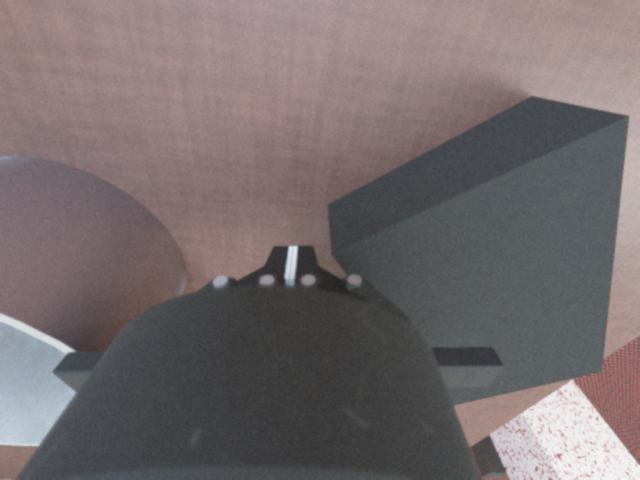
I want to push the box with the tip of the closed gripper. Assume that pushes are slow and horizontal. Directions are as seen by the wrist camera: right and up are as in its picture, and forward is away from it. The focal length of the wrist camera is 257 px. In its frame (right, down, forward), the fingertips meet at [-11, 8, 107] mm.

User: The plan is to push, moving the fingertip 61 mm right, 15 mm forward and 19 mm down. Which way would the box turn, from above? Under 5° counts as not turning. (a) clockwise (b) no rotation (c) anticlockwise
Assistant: a

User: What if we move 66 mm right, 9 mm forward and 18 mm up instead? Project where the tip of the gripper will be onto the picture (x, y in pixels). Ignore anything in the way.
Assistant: [441, 218]

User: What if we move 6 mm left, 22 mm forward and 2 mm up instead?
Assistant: [287, 251]

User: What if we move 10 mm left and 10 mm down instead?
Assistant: [270, 282]

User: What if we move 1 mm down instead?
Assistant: [294, 260]
